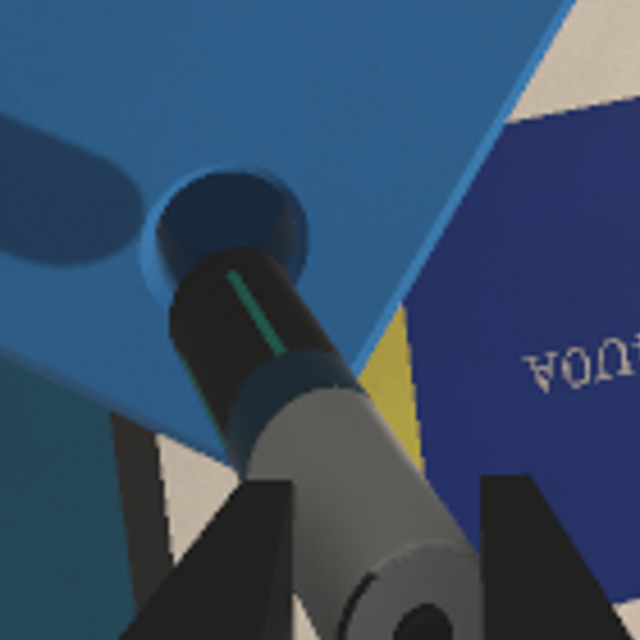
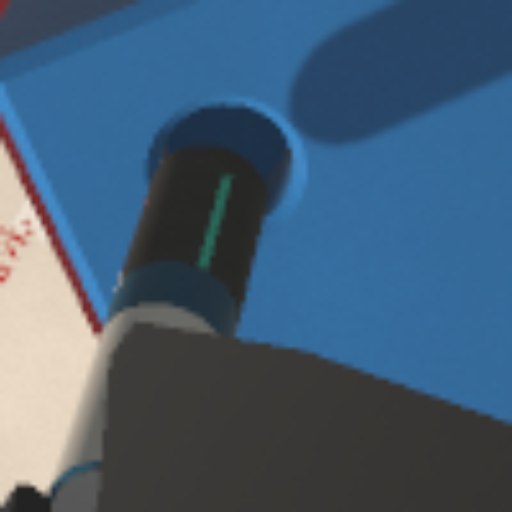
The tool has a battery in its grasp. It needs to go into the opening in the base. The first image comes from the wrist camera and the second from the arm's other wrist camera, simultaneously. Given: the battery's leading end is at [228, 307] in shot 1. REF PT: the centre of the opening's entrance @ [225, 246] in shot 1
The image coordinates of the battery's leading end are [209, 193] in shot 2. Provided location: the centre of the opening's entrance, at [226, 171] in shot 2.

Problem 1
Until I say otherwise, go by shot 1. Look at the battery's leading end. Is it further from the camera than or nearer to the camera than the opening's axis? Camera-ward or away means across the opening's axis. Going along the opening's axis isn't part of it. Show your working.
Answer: Shot 1: leading end at [228, 307], opening at [225, 246]
Shot 2: leading end at [209, 193], opening at [226, 171]
Let g be the gap along the axis, d the offset away from shot 1's camera, and s the offset to the right in shot 1
s ≈ 0.0 mm
In shot 1 it looks 4.8 mm out along the axis: 0.42 g + 0.91 d = 4.8
In shot 2 it looks 1.9 mm out along the axis: 0.35 g - 0.5 d + 0.8 s = 1.9
Solving: g = 7.8 mm, d = 1.7 mm
Final answer: further
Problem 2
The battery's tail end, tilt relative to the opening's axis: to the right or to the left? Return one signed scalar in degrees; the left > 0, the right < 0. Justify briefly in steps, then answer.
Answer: Leading end at [228, 307]
30 mm back along its center line: [343, 503]
If it were straight, that would be at [239, 526]
The difference has a component of 105.9 px to the right
At about 15.05 px/mm, that's 105.9 / 15.05 = 7.0 mm
Its tail end leans asin(7.0 / 30) = 13° that way, so its leading end points to the left
Final answer: -13
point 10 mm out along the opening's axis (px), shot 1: [228, 300]
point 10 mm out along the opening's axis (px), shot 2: [224, 211]
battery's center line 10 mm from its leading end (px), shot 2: [191, 254]
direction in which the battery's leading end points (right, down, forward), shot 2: [0.22, -0.58, 0.79]
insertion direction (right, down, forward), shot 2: [0.10, -0.41, 0.91]
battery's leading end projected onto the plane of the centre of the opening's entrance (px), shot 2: [211, 162]
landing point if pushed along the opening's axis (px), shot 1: [226, 264]
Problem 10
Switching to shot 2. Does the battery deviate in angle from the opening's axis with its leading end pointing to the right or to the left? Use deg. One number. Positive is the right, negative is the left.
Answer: +7
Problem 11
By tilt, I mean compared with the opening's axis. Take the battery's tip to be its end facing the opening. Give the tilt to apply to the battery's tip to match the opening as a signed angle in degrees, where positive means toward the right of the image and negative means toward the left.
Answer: -7°
